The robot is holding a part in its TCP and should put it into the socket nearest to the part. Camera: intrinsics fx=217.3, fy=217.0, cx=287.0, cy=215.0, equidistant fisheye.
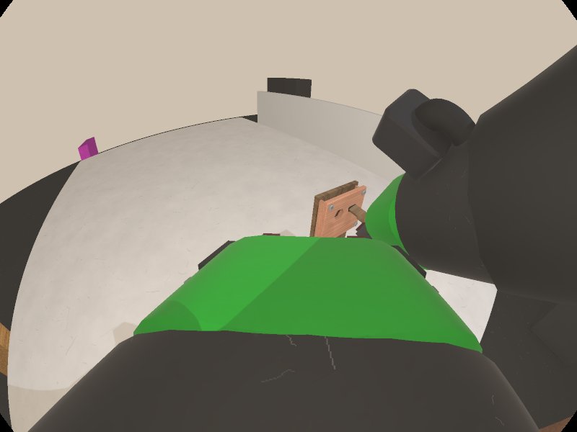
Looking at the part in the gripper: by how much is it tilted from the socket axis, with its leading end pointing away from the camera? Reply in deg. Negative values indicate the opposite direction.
-2
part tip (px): (352, 208)
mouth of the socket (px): (351, 208)
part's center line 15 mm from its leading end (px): (361, 215)
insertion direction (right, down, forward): [-0.59, -0.50, 0.63]
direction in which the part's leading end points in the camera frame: [-0.58, -0.56, 0.59]
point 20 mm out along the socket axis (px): (365, 216)
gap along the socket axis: 0.6 mm
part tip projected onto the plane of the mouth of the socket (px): (351, 208)
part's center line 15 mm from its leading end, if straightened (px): (362, 214)
